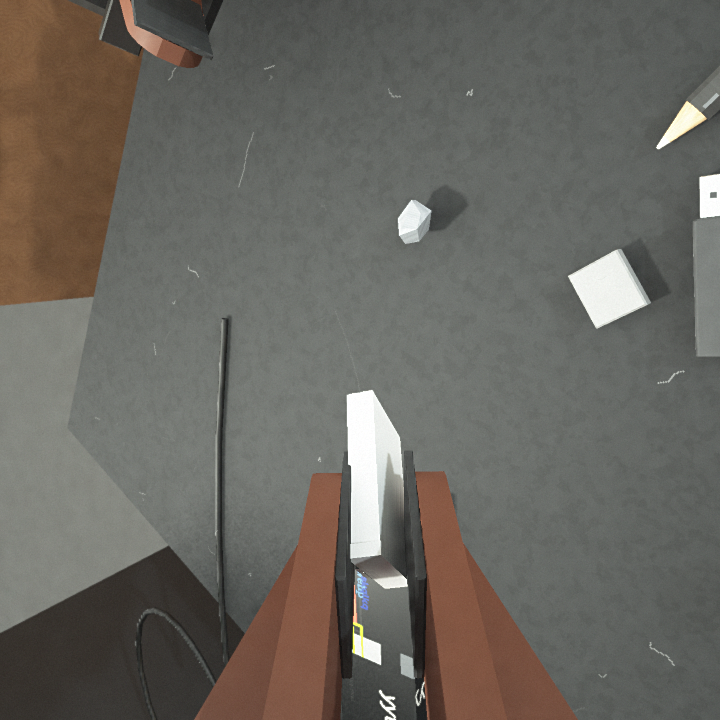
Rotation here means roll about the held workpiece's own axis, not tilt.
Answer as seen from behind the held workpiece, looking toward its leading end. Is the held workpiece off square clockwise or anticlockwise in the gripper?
anticlockwise
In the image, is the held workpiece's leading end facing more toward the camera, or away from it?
away
